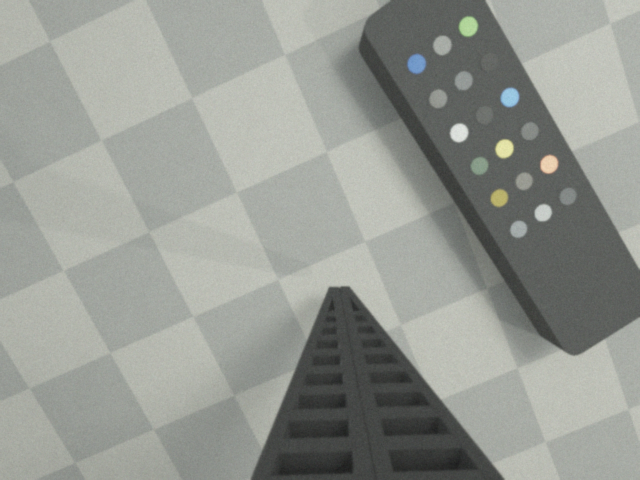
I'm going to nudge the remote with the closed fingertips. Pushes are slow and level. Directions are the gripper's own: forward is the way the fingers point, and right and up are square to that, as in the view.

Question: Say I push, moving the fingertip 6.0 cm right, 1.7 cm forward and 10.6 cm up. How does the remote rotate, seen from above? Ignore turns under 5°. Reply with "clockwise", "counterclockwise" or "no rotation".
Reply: clockwise
